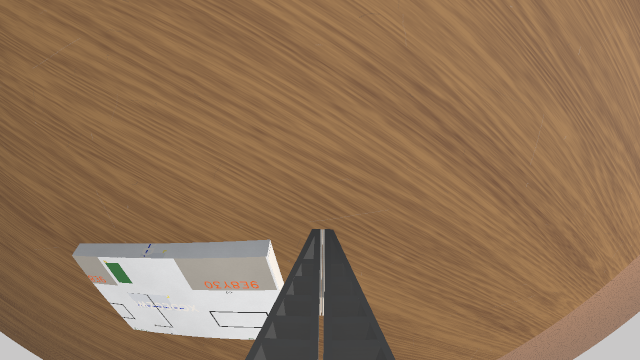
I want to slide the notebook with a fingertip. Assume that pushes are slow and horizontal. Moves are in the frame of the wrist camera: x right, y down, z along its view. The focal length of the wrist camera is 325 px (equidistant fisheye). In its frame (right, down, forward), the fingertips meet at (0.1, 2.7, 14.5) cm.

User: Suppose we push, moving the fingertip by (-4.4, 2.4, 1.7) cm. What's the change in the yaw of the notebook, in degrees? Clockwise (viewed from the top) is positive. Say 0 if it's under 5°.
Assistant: 0
